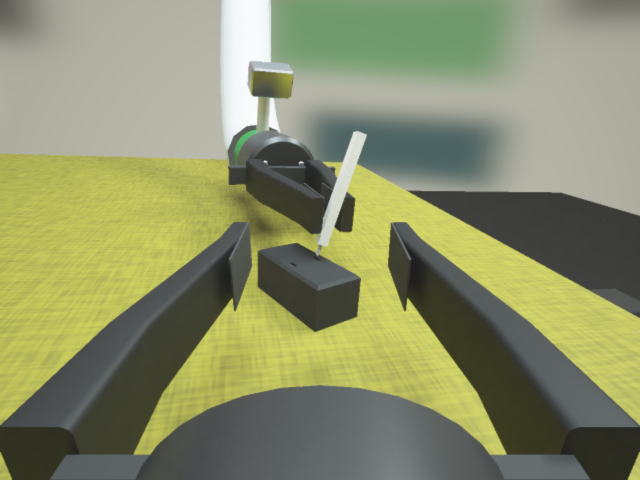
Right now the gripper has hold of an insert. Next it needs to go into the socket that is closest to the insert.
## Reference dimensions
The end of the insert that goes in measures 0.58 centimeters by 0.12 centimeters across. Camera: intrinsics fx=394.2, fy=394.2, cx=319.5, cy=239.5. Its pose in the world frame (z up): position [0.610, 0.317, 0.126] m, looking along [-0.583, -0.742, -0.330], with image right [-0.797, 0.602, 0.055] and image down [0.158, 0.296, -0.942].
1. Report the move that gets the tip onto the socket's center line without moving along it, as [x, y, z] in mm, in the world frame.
[-1.1, -1.5, 0.0]
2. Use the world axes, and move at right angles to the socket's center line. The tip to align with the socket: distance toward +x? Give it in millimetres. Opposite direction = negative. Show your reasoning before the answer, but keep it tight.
Move to the right ≈ -0.1 mm, along [-0.79, 0.61, 0.00]
Move further from the camera ≈ 1.9 mm, along [-0.61, -0.79, 0.00]
x: -0.1 × -0.79 + 1.9 × -0.61 = -1.1 mm
Answer: -1.1
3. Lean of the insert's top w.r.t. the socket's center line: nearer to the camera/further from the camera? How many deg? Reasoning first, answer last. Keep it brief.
If it were straight, the insert would be seen about 69° from end-on
It's seen about 79° from end-on
Its top leans 79 - 69 = 10° further from the camera, so its tip points nearer to the camera
Answer: Further, 10 degrees
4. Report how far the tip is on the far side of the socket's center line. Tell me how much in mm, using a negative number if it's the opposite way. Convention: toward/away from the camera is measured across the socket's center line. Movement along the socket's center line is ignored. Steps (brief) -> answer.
Tip at (317, 254), socket at (316, 258)
Gap along the axis ≈ 3.7 mm
Pushed straight in, it lands at (316, 260)
Its miss has a component of 1.1 px nearer to the camera
Scale that way ≈ 0.58 px/mm
Offset = 1.1 / 0.58 = 1.9 mm
Answer: -1.9
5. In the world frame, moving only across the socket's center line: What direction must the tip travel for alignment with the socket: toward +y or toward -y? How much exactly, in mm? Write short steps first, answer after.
Move to the right ≈ -0.1 mm, along [-0.79, 0.61, 0.00]
Move further from the camera ≈ 1.9 mm, along [-0.61, -0.79, 0.00]
y: -0.1 × 0.61 + 1.9 × -0.79 = -1.6 mm
Answer: -y, 1.6 mm
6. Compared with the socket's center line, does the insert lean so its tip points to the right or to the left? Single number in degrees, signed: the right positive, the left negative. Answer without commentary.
-16
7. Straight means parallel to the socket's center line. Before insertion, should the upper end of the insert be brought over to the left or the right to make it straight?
left
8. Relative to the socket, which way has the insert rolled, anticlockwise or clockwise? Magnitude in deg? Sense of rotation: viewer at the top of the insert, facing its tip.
Unclear from this view: probably between 72 degrees clockwise and 20 degrees clockwise. A closer look or another angle would help.
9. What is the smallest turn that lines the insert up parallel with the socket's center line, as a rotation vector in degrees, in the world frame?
[2, 19, 0]
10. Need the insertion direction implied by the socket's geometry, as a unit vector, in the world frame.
[0.00, 0.00, -1.00]
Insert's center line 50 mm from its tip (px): (343, 181)
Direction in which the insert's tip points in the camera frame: [-0.33, 0.93, 0.15]
